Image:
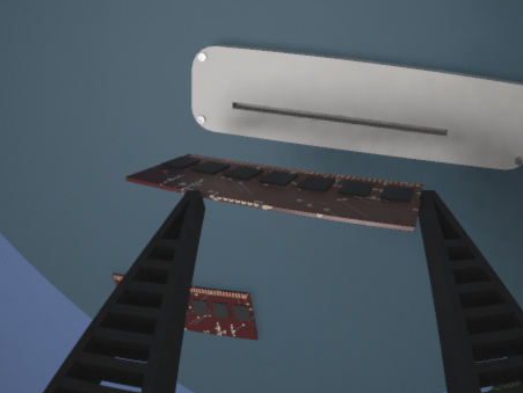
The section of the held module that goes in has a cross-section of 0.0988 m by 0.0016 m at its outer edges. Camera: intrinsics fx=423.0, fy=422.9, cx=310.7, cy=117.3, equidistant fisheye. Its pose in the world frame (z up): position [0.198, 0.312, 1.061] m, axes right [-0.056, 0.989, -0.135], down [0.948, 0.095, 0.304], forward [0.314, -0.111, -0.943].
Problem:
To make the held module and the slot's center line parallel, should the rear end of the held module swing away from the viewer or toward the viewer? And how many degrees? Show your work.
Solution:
Leading end at (295, 170)
30 mm back along its center line: (265, 192)
If it were straight, that would be at (280, 209)
The difference has a component of 9.0 px toward the viewer
At about 2.58 px/mm, that's 9.0 / 2.58 = 3.5 mm
Its rear end leans asin(3.5 / 30) = 7° that way, so its leading end points away from the viewer
=> 7 degrees away
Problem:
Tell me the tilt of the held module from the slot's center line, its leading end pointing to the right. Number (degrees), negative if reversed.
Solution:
12
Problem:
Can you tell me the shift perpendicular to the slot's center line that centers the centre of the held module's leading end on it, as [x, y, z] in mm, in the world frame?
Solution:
[-11.7, 13.5, 0.0]
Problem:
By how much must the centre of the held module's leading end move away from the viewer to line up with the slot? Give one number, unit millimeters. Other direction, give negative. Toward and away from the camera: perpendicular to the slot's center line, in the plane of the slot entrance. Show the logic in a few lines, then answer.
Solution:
Leading end at (295, 170), slot at (338, 119)
Gap along the axis ≈ 33.8 mm
Pushed straight in, it lands at (308, 140)
Its miss has a component of 29.6 px away from the viewer
Scale that way ≈ 2.04 px/mm
Offset = 29.6 / 2.04 = 14.5 mm
=> -14.5
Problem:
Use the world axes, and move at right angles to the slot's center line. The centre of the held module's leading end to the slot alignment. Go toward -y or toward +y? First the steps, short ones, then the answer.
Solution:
Move to the right ≈ 10.4 mm, along [0.23, 0.97, 0.00]
Move away from the viewer ≈ -14.5 mm, along [0.97, -0.23, 0.00]
y: 10.4 × 0.97 + -14.5 × -0.23 = 13.4 mm
=> +y
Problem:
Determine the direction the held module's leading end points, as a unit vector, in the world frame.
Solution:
[0.16, 0.18, -0.97]
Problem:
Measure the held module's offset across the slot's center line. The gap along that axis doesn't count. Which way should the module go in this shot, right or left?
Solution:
It should go right.
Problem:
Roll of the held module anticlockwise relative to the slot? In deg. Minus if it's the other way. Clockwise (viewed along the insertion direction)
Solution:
5
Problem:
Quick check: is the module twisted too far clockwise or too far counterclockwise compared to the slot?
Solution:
counterclockwise
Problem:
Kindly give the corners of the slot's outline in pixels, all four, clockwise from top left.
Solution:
(235, 102), (444, 129), (443, 136), (235, 108)
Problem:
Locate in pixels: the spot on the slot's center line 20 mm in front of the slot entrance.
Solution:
(335, 134)
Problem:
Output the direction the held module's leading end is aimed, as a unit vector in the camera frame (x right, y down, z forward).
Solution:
[0.30, -0.12, 0.95]
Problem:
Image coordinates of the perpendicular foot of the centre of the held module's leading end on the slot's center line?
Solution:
(332, 146)
